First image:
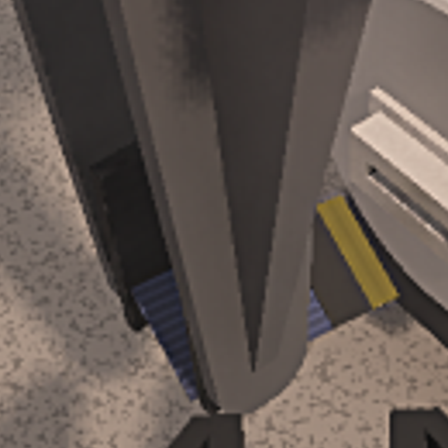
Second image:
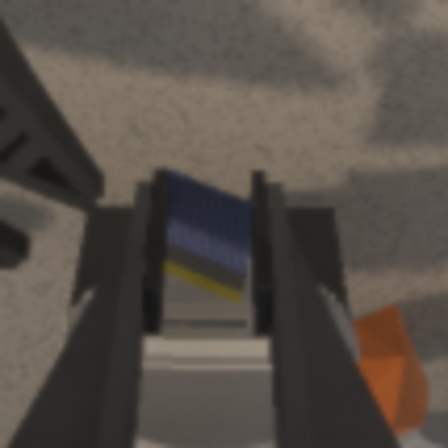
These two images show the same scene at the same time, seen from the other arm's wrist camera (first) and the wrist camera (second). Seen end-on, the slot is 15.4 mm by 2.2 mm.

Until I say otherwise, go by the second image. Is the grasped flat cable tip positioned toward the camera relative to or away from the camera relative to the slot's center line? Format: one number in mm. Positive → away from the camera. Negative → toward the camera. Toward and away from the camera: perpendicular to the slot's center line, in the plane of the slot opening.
3.3

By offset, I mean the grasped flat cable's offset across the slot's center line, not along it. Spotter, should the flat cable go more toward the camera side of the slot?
Yes

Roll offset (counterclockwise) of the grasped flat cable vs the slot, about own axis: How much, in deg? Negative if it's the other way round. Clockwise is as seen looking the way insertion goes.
-28

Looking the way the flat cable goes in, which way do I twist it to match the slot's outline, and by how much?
Counterclockwise, 28°

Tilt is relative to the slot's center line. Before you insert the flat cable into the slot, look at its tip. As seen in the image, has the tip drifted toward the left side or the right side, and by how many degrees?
The left side, 2 degrees

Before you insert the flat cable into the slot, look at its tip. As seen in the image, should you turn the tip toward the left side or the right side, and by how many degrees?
The right side, 2 degrees

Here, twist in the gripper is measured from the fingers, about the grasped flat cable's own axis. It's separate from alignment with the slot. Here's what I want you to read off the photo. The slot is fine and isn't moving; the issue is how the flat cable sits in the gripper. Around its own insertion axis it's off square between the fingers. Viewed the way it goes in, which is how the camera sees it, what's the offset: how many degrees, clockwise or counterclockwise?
28 degrees clockwise

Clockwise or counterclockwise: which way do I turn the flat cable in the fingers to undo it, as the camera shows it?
counterclockwise

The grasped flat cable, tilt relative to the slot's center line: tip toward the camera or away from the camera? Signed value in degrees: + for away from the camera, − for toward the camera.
9

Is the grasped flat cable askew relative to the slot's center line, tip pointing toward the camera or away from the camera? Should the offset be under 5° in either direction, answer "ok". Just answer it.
Away
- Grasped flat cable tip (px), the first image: (368, 246)
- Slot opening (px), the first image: (408, 204)
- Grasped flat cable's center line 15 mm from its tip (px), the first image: (268, 293)
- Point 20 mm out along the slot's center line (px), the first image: (280, 287)
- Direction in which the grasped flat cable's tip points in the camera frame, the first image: [0.79, -0.40, 0.46]
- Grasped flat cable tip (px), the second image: (202, 286)
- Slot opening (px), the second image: (201, 321)
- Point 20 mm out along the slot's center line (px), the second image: (201, 248)
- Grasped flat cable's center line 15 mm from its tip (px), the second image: (207, 239)
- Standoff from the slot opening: 6.4 mm
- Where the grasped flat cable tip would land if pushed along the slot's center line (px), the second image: (202, 308)
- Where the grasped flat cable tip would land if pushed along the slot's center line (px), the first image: (406, 221)

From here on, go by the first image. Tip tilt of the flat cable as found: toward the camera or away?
As found, the tip is tilted 7° away from the camera.

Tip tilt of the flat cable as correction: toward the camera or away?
As correction, the tip should be tilted 7° toward the camera.

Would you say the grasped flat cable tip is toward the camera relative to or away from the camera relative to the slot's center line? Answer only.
Away

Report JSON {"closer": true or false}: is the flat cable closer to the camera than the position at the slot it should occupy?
{"closer": false}
